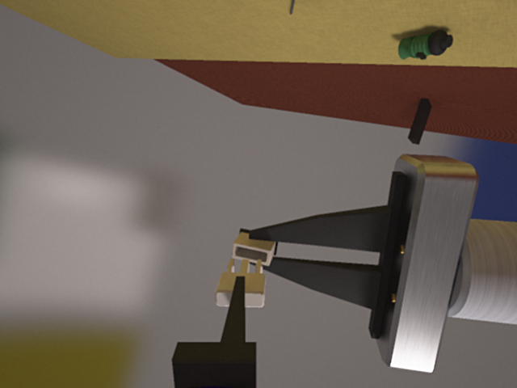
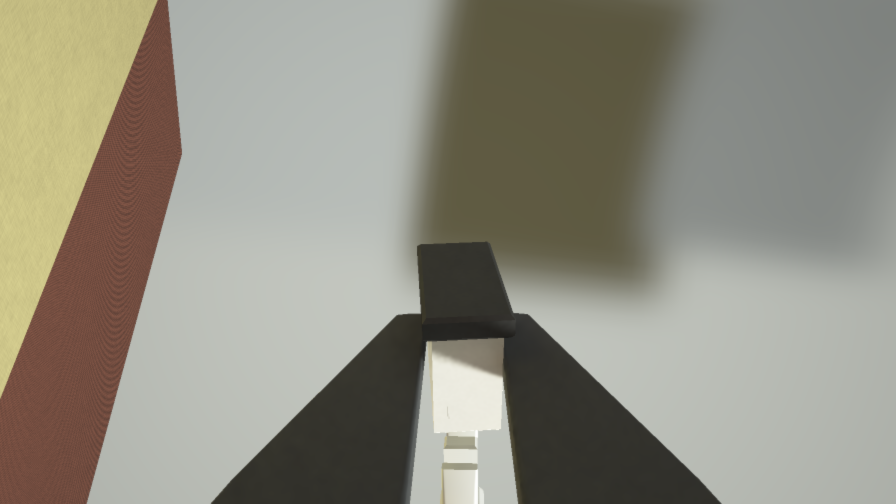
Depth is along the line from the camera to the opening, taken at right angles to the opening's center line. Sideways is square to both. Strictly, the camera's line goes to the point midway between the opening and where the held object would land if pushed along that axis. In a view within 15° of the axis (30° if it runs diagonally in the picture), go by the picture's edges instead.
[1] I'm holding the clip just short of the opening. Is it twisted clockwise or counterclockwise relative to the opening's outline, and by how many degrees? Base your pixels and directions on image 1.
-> Counterclockwise, 7 degrees.
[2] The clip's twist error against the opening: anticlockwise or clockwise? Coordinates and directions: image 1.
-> The twist error is anticlockwise.
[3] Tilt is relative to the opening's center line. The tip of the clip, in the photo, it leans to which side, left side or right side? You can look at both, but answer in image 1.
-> left
